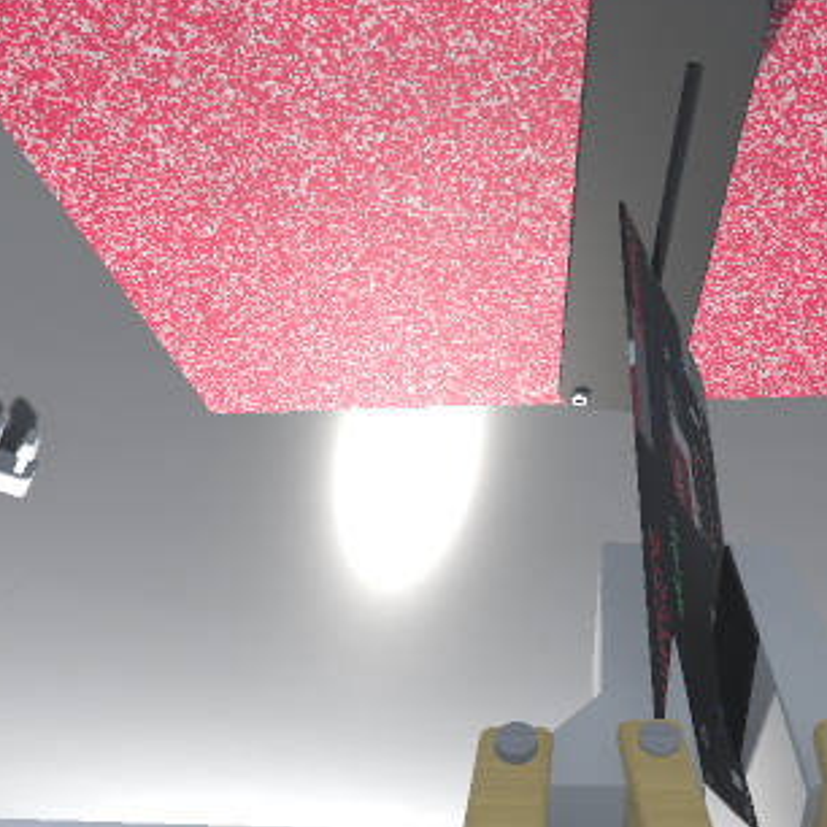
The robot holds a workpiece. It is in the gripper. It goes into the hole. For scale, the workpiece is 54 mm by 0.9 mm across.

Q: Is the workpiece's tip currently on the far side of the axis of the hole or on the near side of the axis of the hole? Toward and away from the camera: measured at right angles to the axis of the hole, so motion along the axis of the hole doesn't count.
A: Far side
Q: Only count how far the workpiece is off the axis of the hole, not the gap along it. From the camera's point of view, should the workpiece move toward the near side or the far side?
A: Toward the near side.
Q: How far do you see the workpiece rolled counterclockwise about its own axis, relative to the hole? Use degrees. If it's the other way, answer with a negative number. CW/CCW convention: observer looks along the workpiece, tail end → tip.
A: 24
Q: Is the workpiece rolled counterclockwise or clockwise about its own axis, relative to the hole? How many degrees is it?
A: 24 degrees counterclockwise
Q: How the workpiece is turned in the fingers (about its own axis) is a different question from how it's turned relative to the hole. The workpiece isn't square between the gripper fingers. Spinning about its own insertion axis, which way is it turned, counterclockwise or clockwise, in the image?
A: counterclockwise
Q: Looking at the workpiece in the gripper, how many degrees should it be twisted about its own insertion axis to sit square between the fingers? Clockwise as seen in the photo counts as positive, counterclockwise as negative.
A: 24°
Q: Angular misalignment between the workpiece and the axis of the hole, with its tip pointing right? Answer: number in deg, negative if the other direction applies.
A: -4
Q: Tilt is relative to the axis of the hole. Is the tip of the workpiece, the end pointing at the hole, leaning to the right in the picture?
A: No
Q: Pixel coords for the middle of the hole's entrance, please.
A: [672, 188]
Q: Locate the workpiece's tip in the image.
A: [665, 301]
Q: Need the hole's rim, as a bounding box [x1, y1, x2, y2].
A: [646, 61, 704, 287]
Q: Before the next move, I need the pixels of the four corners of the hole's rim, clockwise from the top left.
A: [687, 61], [704, 63], [660, 287], [646, 286]
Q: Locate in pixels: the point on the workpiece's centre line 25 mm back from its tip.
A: [677, 412]
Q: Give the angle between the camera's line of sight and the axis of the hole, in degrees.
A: 42
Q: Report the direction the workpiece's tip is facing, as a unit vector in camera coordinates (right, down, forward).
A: [-0.02, -0.80, 0.60]
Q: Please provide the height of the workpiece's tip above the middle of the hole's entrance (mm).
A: 20.9
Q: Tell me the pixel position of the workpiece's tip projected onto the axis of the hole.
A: [673, 268]
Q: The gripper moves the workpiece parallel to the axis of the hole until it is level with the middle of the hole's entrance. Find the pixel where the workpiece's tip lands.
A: [665, 222]
